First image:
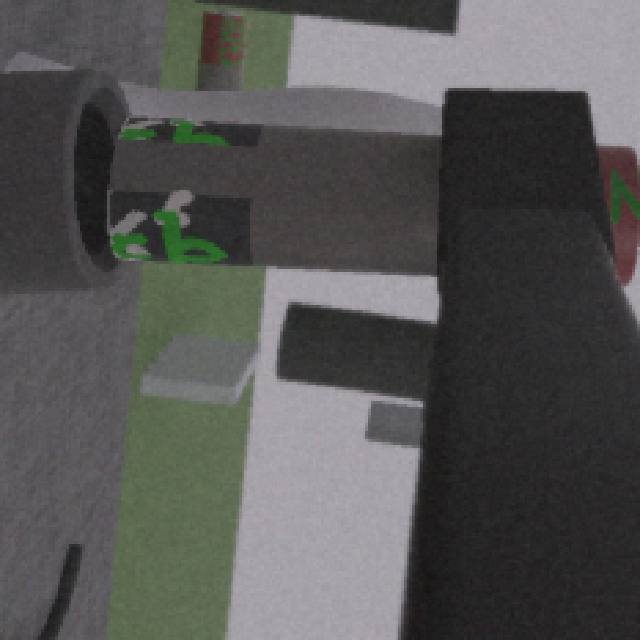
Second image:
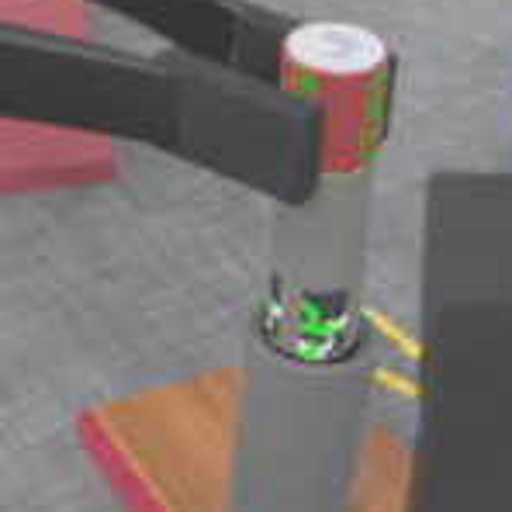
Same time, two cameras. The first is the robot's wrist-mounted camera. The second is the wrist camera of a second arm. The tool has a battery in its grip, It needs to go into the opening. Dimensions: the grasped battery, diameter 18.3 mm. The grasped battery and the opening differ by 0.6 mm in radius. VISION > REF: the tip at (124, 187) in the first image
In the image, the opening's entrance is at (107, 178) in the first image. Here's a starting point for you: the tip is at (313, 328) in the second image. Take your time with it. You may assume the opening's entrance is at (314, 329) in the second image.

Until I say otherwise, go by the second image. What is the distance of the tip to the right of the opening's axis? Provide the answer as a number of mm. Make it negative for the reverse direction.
0
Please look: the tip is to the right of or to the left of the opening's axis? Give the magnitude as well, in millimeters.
0 mm
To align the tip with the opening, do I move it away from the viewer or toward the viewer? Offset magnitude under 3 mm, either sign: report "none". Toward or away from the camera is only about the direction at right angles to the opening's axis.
none
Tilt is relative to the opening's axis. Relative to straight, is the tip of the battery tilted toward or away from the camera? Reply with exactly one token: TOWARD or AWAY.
AWAY
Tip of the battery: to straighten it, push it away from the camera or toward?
Toward
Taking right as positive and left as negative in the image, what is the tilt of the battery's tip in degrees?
3°
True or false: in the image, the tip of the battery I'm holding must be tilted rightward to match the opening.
False
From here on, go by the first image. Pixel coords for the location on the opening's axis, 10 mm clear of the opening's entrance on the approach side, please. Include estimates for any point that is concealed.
(186, 175)
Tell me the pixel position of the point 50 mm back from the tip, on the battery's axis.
(514, 209)
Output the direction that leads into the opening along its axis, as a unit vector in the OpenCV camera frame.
[-1.00, 0.04, 0.02]
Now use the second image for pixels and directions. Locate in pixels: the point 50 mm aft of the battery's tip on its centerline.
(330, 120)
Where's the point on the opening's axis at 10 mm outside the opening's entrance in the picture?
(320, 289)
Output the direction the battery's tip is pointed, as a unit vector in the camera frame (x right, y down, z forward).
[-0.12, 0.78, 0.61]
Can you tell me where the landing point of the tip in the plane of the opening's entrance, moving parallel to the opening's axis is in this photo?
(312, 335)
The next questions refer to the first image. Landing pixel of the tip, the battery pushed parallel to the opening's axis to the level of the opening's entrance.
(111, 188)
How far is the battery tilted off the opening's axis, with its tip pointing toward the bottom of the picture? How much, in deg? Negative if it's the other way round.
-6
